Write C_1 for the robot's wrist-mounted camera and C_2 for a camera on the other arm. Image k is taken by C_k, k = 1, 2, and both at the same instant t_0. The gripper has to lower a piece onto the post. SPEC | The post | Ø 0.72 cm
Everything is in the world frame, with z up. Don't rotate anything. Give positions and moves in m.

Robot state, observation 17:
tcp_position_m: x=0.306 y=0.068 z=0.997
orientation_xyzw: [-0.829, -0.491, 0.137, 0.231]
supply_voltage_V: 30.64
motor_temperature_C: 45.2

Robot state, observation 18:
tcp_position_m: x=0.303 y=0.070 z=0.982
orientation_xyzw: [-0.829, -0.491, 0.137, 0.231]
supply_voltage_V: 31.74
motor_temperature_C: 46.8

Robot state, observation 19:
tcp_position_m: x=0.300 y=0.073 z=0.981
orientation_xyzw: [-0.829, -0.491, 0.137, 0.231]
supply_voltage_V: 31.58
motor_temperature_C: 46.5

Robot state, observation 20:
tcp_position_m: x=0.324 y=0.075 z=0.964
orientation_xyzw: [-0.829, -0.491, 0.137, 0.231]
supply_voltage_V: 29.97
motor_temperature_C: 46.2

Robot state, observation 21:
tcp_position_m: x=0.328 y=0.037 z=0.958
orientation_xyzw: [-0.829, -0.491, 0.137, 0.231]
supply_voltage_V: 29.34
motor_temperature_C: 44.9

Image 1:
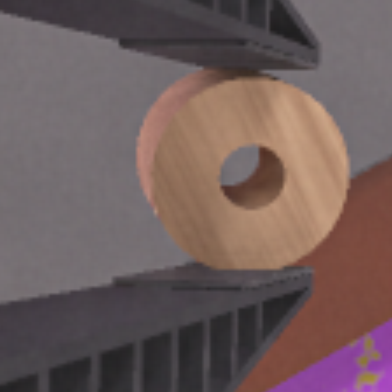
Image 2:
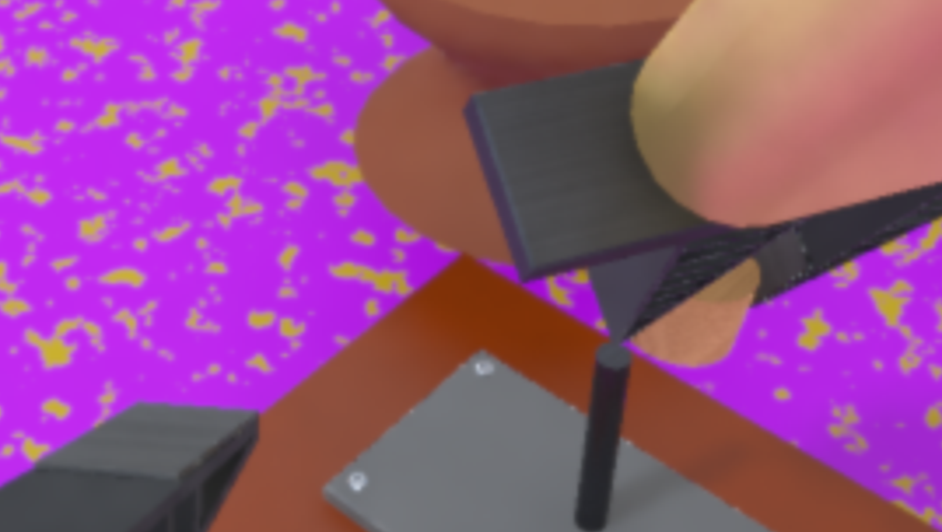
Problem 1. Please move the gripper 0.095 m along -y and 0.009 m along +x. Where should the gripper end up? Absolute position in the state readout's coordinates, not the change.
x=0.337 y=-0.058 z=0.958
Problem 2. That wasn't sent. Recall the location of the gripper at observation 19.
x=0.300 y=0.073 z=0.981
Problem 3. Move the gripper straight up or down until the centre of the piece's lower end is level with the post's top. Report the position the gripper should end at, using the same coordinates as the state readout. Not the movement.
x=0.328 y=0.037 z=0.946
